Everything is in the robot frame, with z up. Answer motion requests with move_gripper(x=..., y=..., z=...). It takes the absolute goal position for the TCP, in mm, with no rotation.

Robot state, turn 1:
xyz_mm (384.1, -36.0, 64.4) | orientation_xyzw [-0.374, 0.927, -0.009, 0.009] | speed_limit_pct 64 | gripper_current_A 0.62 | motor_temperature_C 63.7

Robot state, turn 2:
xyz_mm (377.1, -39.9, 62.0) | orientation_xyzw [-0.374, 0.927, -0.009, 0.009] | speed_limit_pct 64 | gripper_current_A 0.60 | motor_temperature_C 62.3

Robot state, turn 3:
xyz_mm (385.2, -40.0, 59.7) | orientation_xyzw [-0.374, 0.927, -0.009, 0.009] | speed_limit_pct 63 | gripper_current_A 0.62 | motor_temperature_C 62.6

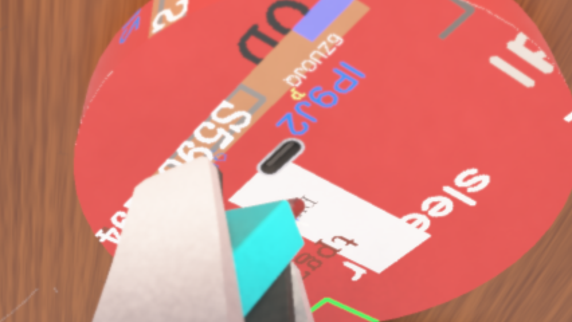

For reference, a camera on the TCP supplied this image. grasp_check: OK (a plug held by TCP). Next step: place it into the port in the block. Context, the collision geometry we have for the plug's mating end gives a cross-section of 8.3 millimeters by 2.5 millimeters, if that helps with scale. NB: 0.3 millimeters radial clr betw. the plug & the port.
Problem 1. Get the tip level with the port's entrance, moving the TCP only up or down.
move_gripper(x=385.2, y=-40.0, z=52.5)
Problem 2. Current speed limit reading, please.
63%
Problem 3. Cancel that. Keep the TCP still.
move_gripper(x=385.2, y=-40.0, z=59.7)
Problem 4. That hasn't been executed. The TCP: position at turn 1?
(384.1, -36.0, 64.4)
